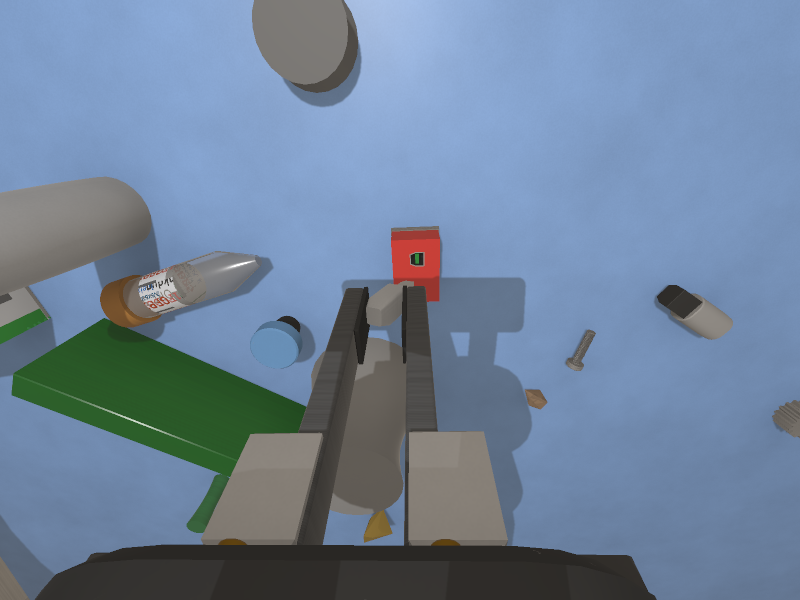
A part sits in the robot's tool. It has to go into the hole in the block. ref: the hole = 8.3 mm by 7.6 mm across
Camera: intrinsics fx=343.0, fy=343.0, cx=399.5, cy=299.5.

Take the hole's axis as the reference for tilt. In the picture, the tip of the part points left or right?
right
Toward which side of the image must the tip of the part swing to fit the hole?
Left
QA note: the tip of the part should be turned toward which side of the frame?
Left
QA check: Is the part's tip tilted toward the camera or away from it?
The tip is tilted 7° away from the camera.
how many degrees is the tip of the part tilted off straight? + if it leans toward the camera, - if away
-7°
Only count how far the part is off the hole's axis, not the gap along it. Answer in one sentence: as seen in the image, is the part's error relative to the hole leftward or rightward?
Its error is leftward.
